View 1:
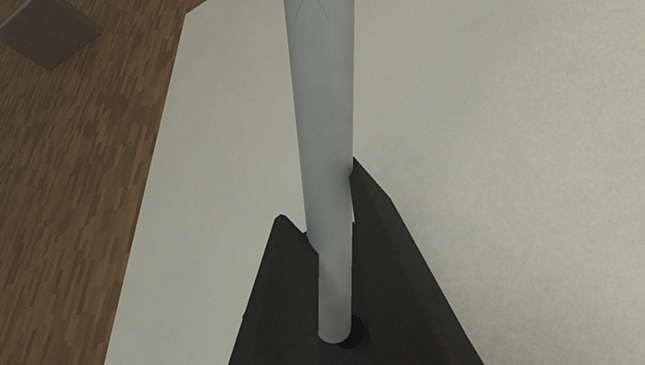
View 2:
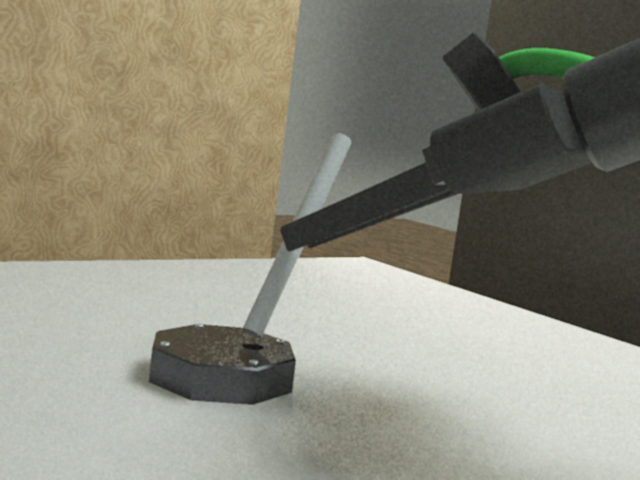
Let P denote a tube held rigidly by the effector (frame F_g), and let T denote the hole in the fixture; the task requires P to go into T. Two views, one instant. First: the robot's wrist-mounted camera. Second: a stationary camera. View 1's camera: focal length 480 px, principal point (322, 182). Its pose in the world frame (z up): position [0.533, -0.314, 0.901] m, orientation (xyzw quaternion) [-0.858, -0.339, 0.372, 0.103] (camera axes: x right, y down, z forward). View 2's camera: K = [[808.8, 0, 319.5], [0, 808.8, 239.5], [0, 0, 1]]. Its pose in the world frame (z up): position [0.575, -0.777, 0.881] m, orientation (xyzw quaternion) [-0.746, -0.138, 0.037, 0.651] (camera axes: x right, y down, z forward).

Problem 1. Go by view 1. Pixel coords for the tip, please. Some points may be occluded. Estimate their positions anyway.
(333, 326)
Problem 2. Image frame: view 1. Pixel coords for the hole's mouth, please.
(349, 331)
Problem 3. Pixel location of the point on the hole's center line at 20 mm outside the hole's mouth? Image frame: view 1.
(317, 319)
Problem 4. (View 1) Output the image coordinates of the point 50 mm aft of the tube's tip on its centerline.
(329, 242)
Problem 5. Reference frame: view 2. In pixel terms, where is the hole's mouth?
(253, 346)
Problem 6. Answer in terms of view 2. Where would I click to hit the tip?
(251, 333)
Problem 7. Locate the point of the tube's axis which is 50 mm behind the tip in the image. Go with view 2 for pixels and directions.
(287, 256)
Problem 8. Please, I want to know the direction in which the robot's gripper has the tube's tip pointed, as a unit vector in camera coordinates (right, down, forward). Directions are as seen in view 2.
[-0.38, 0.85, -0.36]
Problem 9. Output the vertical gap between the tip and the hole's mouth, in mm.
7.8 mm
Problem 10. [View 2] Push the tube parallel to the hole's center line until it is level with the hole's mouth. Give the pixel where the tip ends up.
(250, 346)
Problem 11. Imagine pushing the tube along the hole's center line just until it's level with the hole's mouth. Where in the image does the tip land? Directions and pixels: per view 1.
(345, 331)
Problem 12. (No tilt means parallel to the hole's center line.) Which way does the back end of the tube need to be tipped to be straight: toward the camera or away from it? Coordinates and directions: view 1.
The back end needs to be tipped away from the camera.
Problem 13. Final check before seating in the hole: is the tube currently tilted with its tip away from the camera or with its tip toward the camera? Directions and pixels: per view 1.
It is tilted with its tip 25° away from the camera.
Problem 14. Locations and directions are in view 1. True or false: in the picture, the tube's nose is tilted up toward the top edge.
False
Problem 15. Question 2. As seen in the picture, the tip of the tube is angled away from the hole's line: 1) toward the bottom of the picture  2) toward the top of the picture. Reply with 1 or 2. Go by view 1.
1
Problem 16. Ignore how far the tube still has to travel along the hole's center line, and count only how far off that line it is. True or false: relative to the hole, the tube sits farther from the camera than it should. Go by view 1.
True
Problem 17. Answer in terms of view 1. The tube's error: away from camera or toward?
Away from the camera.
